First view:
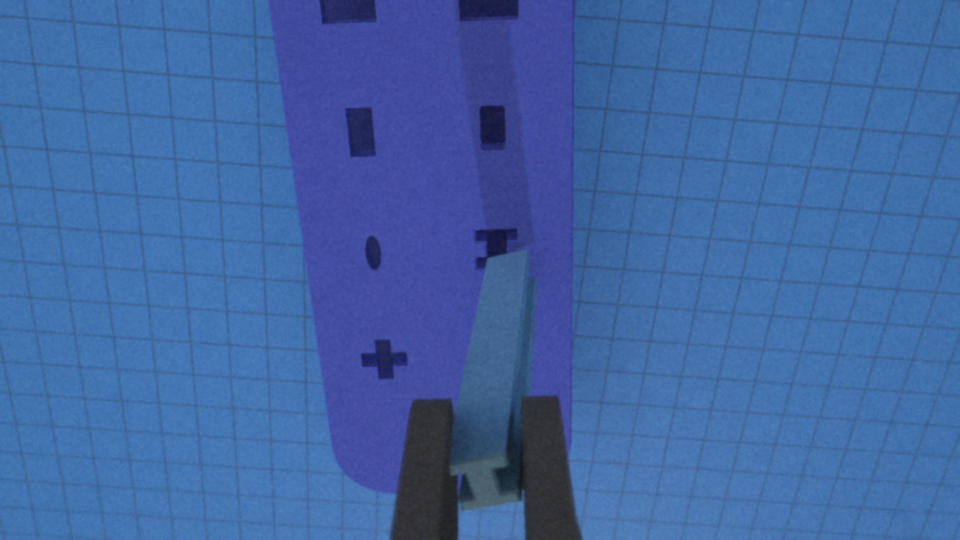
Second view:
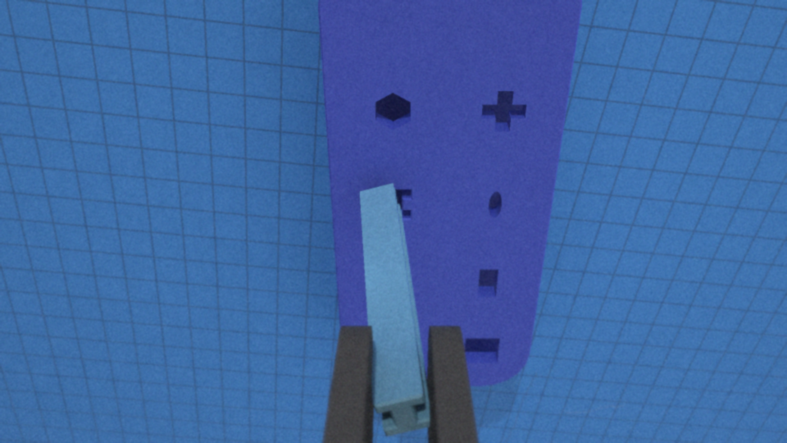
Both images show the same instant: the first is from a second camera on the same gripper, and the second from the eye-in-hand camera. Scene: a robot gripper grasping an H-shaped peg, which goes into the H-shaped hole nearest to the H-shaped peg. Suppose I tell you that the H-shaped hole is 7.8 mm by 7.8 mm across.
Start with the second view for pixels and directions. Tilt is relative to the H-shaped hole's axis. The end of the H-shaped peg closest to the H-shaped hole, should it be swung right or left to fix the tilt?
It should be swung right.
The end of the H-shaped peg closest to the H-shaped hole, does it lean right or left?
It leans left.
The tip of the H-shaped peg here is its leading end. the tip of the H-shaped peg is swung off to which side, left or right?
left
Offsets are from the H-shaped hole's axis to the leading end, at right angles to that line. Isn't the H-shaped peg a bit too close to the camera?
Yes
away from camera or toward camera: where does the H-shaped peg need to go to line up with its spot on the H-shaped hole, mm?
away from camera, 3.0 mm
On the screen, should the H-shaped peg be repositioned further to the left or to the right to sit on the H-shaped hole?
It should be repositioned further to the right.
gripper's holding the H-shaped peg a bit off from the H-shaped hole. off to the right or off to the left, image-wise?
to the left
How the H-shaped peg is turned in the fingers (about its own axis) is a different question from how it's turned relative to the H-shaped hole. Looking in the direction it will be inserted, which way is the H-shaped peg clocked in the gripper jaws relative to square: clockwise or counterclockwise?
Counterclockwise
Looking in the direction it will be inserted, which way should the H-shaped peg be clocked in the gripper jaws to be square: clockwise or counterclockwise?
Clockwise
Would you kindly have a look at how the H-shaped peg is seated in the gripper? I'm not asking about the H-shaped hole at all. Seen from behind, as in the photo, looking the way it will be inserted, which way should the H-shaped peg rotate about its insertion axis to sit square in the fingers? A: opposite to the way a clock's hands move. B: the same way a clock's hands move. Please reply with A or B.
B
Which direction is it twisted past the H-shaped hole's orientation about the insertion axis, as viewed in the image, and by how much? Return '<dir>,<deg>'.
counterclockwise,14
